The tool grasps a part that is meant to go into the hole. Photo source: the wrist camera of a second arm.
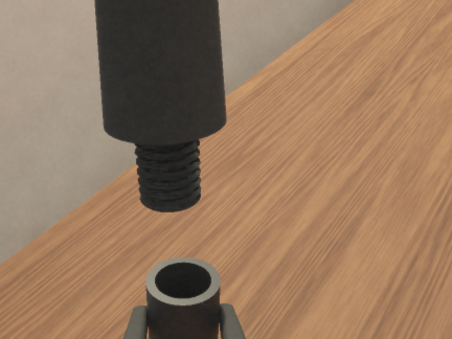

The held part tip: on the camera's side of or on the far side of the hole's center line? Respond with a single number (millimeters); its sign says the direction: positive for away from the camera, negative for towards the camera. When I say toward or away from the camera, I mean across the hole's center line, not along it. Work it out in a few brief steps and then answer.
Tip at (170, 198), hole at (183, 279)
Gap along the axis ≈ 30.1 mm
Pushed straight in, it lands at (172, 289)
Its miss has a component of 9.7 px towards the camera
Scale that way ≈ 2.25 px/mm
Offset = 9.7 / 2.25 = 4.3 mm
Answer: -4.3
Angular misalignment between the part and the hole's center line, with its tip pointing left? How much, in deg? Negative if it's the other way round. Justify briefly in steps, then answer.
Tip at (170, 198)
30 mm back along its center line: (162, 81)
If it were straight, that would be at (168, 82)
The difference has a component of 5.9 px left
At about 4.45 px/mm, that's 5.9 / 4.45 = 1.3 mm
Its back end leans asin(1.3 / 30) = 2° that way, so its tip points right
Answer: -2
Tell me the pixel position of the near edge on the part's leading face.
(170, 212)
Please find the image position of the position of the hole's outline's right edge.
(211, 279)
